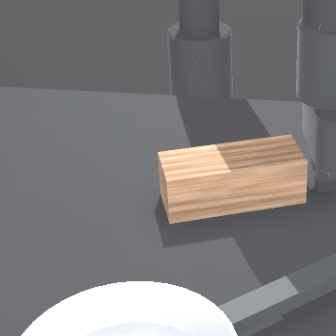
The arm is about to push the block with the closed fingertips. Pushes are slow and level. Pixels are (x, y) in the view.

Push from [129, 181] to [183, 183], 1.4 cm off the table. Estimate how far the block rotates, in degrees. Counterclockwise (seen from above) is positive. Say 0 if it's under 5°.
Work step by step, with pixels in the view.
In the view, it goes mostly right.
The center of mass is at [232, 177]. Projected to the push's height, it's at [232, 186].
The push's line passes through the center of mass.
Pushing right, through the center of mass, slides it with almost no turn.
Answer: 0
